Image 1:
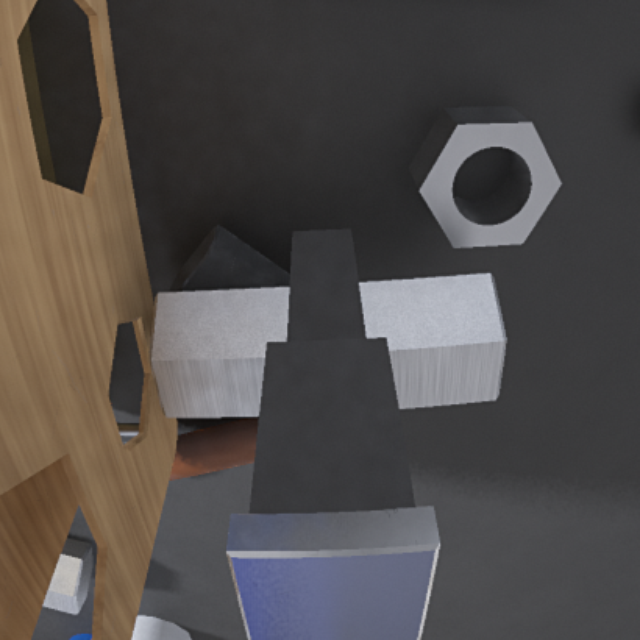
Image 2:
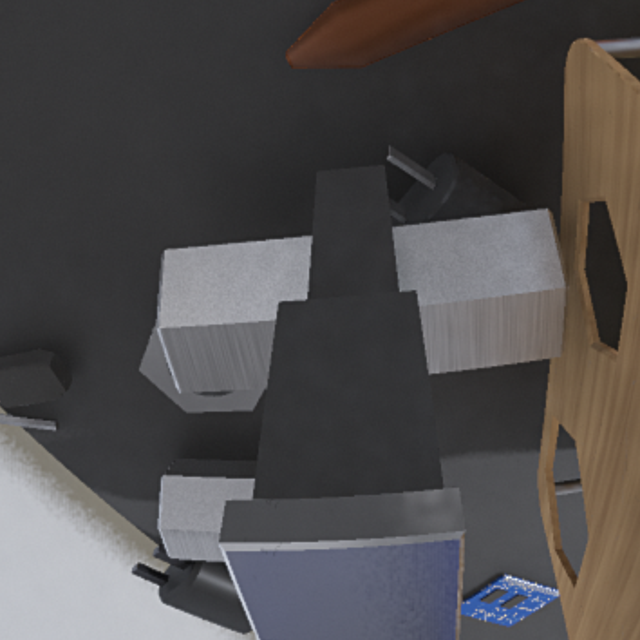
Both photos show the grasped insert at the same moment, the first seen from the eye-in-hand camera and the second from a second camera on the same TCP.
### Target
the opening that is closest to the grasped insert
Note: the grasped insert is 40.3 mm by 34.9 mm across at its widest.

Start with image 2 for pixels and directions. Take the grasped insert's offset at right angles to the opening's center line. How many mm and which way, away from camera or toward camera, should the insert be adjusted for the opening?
9.6 mm toward the camera.
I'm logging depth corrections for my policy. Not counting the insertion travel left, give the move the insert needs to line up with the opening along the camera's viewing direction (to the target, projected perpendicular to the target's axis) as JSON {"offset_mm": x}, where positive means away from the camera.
{"offset_mm": -9.6}
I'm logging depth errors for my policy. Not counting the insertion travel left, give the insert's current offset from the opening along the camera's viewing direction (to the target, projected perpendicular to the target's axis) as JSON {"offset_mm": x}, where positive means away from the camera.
{"offset_mm": 9.6}
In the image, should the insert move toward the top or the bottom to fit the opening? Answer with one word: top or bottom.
bottom
